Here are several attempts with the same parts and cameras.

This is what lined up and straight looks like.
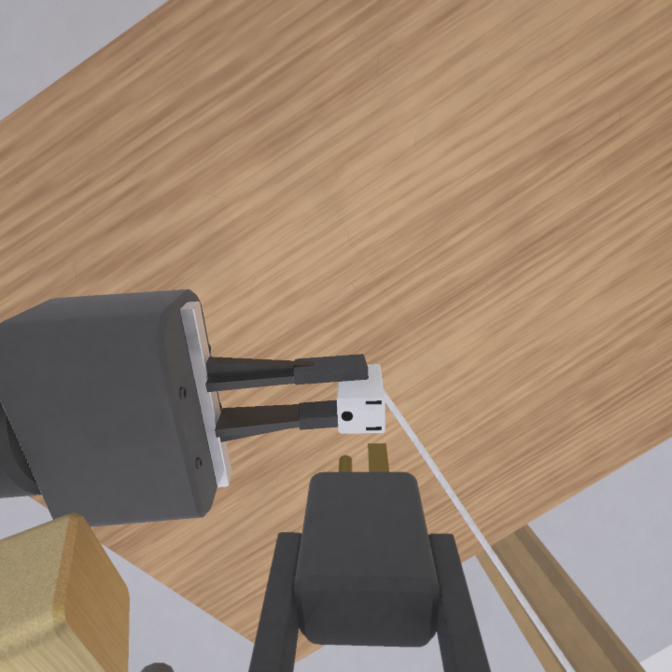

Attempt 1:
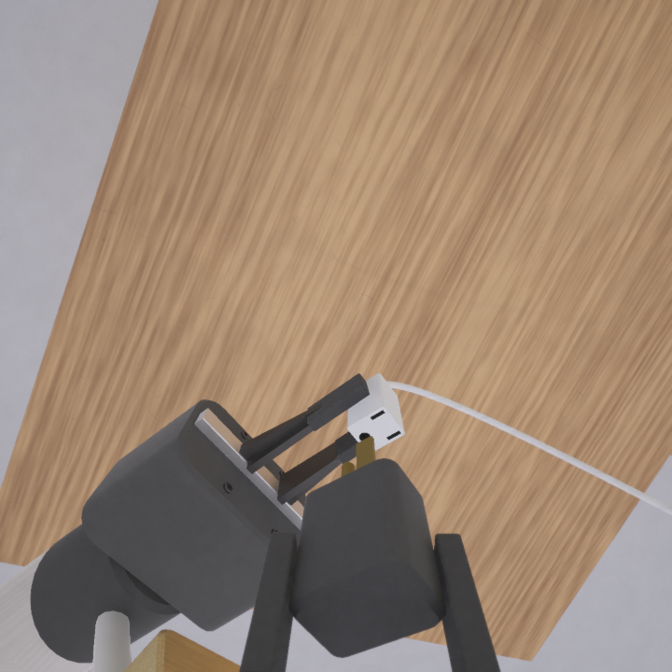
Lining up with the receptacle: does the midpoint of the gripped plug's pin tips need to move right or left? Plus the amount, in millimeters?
5.9 mm right
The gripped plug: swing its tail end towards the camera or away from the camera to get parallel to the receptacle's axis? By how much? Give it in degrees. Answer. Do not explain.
0 degrees
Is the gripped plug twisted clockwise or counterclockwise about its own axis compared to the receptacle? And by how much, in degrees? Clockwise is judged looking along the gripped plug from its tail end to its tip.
2 degrees clockwise
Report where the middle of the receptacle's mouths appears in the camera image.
(375, 430)
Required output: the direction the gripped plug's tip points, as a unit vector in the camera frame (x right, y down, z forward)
[0.06, -0.39, 0.92]

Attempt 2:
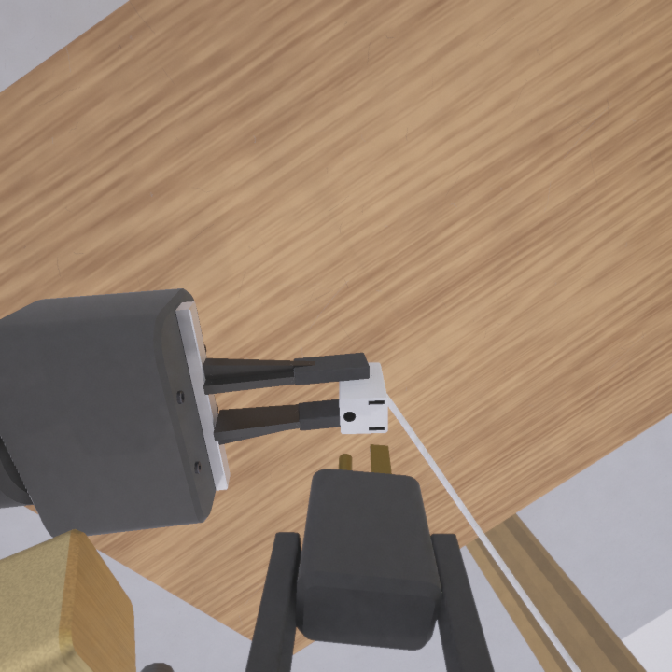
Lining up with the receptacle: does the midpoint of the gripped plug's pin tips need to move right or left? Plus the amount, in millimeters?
2.0 mm right
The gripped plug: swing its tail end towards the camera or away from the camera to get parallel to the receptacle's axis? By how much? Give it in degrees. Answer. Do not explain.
1 degree away
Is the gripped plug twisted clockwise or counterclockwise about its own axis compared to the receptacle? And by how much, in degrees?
7 degrees clockwise
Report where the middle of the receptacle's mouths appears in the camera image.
(363, 416)
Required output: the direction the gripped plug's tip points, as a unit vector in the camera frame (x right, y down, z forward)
[0.06, -0.39, 0.92]

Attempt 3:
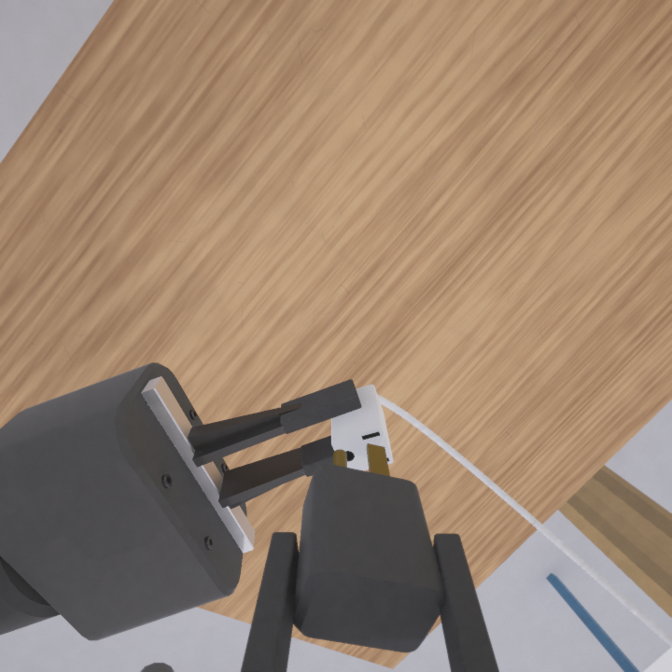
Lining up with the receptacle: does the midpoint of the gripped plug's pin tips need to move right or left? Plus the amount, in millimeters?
2.5 mm right
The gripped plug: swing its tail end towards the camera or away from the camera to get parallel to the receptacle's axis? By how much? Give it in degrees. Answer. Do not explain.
0 degrees
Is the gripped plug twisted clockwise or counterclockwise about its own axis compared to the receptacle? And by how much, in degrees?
34 degrees clockwise
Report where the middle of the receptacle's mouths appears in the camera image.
(362, 452)
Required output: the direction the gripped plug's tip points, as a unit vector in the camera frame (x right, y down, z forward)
[0.00, -0.42, 0.91]

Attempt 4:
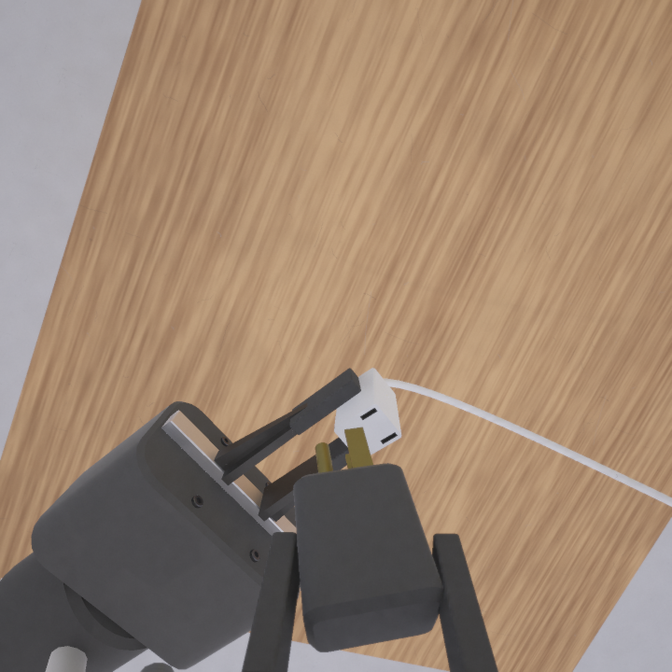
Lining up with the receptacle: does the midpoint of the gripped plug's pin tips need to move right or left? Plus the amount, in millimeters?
10.0 mm right
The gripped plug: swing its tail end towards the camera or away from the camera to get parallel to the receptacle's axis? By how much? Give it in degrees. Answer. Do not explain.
14 degrees towards
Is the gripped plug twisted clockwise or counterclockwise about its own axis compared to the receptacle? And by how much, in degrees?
35 degrees clockwise
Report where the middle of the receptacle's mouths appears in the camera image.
(367, 433)
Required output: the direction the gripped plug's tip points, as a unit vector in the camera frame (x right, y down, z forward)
[-0.14, -0.57, 0.81]

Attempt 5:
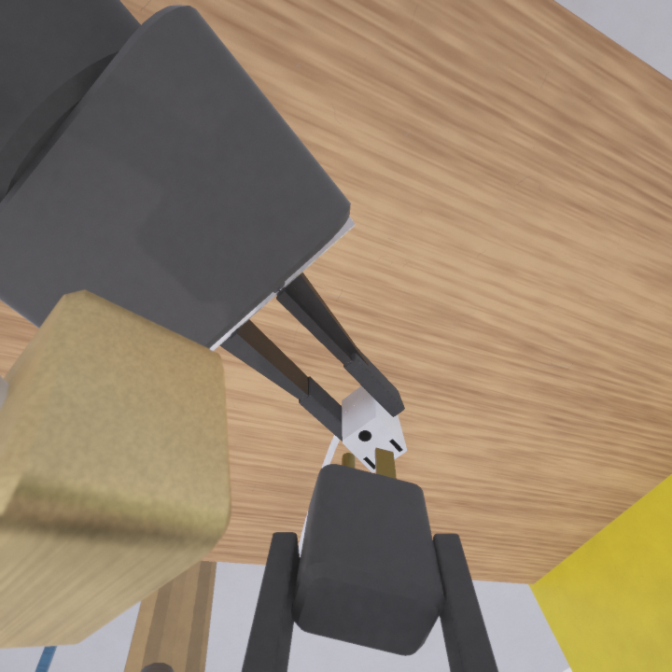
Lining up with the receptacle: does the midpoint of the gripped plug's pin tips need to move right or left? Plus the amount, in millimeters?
4.3 mm right
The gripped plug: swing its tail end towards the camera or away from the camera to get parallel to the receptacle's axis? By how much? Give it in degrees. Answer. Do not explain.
0 degrees
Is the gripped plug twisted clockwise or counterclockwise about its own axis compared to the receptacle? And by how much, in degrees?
35 degrees counterclockwise
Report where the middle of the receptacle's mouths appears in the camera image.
(374, 445)
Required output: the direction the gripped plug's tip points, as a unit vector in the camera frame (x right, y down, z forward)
[0.08, -0.37, 0.92]

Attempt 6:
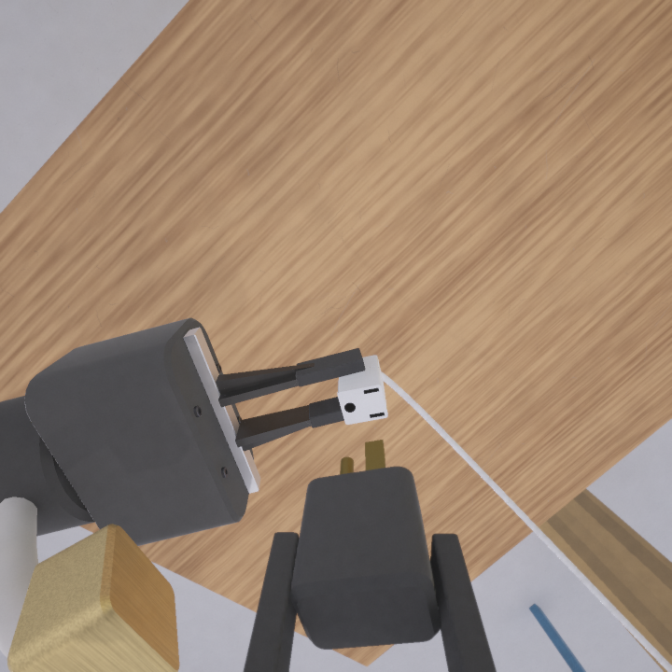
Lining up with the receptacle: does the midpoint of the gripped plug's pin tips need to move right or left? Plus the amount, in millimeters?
0.4 mm right
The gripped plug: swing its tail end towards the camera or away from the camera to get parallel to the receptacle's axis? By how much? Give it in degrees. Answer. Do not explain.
1 degree towards
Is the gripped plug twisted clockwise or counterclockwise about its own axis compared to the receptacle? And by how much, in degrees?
0 degrees
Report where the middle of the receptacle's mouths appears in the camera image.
(362, 405)
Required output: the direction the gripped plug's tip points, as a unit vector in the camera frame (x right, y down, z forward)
[0.07, -0.40, 0.91]

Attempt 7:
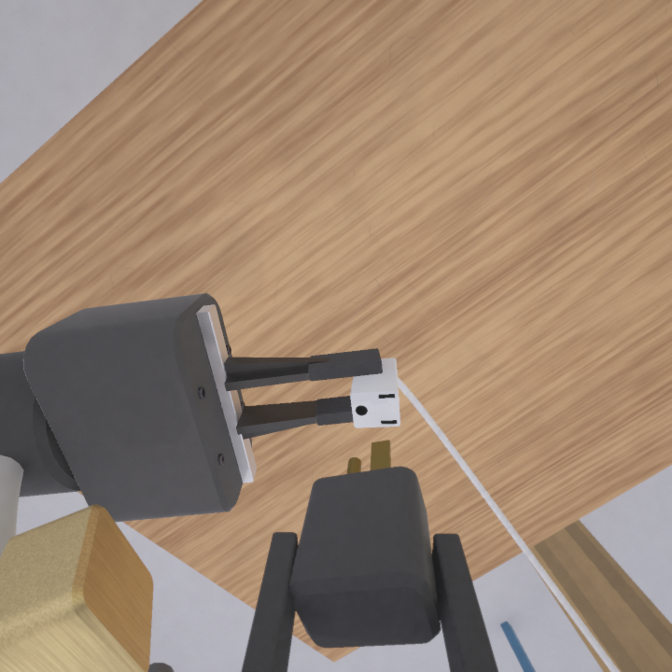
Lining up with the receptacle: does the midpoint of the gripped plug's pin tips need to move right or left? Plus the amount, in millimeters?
0.8 mm right
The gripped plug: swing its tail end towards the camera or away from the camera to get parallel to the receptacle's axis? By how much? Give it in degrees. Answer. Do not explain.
0 degrees
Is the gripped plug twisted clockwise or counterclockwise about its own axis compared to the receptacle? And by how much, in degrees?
9 degrees counterclockwise
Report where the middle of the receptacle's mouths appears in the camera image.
(375, 409)
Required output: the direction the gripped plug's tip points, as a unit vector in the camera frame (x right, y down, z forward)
[0.13, -0.40, 0.91]
